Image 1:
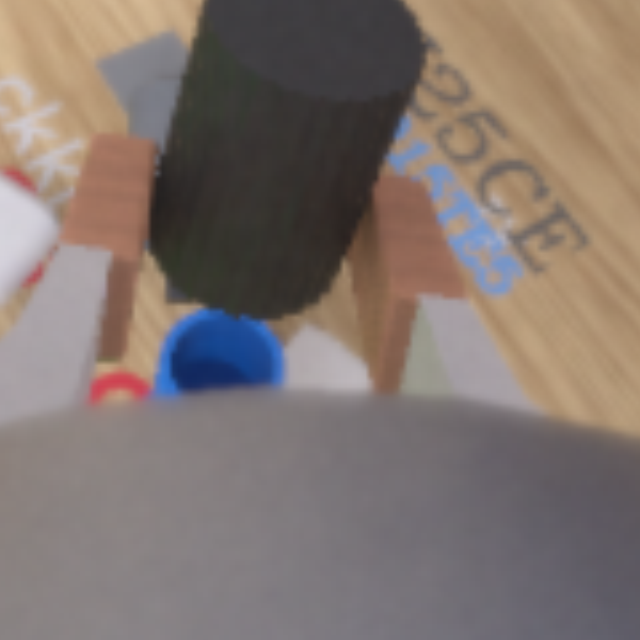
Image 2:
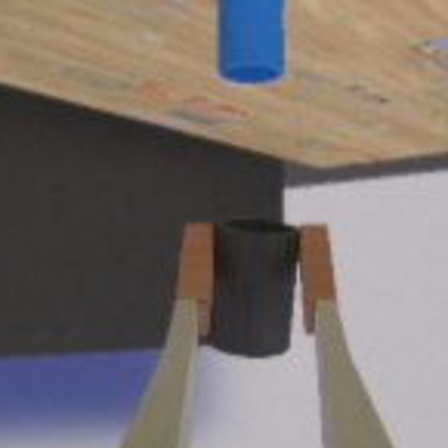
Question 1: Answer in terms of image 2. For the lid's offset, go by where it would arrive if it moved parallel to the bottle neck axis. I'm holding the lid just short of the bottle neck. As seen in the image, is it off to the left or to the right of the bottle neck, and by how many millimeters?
To the right, 1.8 mm
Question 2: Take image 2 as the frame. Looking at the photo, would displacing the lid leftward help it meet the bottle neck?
Yes
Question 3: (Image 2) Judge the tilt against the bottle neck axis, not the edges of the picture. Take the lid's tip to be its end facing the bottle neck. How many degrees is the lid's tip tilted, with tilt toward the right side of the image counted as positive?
4.8°
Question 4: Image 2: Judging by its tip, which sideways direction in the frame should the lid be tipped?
Left
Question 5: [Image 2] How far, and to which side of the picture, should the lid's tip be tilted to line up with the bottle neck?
4.8° to the left
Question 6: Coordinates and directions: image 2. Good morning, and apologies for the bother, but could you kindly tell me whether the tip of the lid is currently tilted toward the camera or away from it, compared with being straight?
Toward
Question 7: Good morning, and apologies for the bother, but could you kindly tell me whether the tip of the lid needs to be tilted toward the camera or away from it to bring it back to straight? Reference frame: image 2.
Away
